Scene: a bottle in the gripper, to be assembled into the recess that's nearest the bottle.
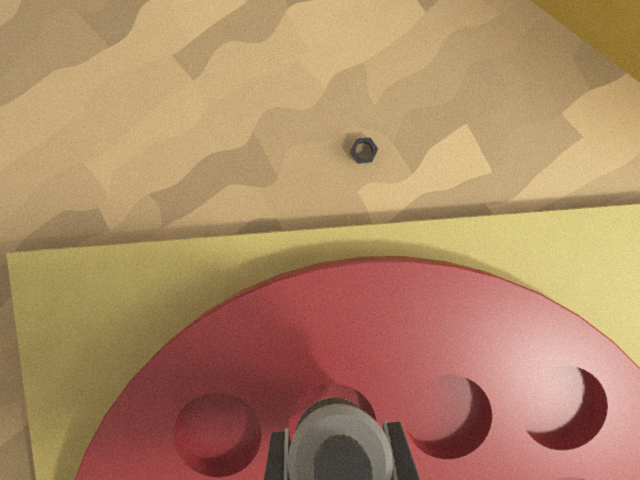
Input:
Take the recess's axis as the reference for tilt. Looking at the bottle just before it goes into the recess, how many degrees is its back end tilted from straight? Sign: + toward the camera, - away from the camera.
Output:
+20°

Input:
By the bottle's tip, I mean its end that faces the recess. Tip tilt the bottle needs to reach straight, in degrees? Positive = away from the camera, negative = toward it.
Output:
-20°

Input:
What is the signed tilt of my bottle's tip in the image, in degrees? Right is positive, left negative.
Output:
-2°

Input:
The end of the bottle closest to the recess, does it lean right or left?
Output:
It leans left.

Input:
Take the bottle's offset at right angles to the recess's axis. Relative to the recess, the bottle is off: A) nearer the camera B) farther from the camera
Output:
A

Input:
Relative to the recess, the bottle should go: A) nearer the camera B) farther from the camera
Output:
B

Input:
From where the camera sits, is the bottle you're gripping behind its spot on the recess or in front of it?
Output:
In front
